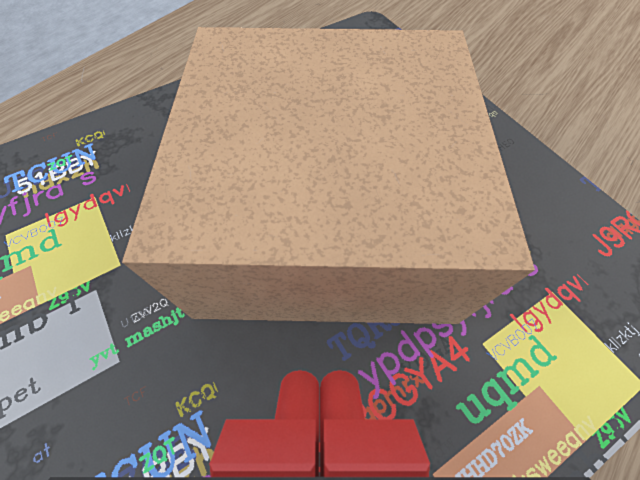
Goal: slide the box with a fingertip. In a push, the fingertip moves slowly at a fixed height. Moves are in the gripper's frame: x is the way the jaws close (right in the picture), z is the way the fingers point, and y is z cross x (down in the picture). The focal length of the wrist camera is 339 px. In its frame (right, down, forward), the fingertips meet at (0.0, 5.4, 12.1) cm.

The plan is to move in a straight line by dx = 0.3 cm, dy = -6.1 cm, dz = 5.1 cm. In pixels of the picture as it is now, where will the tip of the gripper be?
(326, 206)

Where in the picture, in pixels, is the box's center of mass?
(327, 174)

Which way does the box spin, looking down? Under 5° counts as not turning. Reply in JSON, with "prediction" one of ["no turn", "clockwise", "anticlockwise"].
{"prediction": "no turn"}
